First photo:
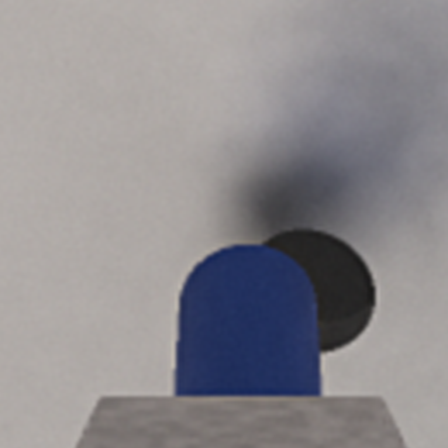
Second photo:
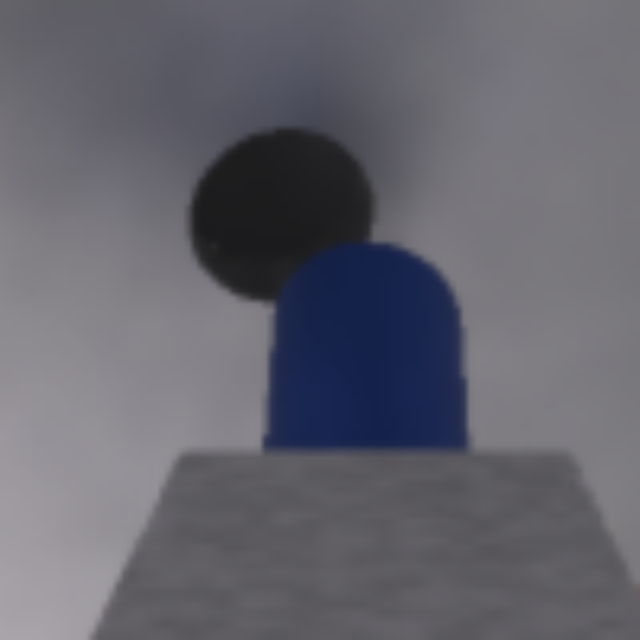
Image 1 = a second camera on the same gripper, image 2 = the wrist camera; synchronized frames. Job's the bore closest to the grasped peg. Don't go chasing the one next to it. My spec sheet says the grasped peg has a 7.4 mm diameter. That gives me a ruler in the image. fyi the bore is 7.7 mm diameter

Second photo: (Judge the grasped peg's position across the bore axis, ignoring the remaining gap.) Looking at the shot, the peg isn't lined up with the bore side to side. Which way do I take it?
Left
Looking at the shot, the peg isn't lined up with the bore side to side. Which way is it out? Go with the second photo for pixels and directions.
Right
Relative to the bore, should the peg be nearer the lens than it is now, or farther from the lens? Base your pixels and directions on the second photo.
Nearer
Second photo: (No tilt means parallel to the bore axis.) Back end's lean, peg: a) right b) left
b
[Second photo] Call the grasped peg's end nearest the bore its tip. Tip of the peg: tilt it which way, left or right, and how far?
11° to the left
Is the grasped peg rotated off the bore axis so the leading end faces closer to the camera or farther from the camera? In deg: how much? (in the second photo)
Farther, 4°
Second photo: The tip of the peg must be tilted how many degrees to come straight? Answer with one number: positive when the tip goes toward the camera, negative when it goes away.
+4°
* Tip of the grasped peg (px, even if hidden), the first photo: (247, 297)
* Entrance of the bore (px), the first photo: (308, 291)
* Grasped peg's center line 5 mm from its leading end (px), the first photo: (247, 342)
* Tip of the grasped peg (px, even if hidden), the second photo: (367, 316)
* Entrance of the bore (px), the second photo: (281, 216)
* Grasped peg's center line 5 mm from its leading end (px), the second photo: (367, 377)
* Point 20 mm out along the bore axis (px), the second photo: (377, 465)
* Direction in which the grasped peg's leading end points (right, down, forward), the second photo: [0.00, -0.24, 0.97]
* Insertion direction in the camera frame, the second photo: [-0.19, -0.23, 0.95]
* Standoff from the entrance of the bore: 5.3 mm
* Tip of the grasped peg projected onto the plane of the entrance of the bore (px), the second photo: (342, 256)
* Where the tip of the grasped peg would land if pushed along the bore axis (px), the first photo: (265, 255)
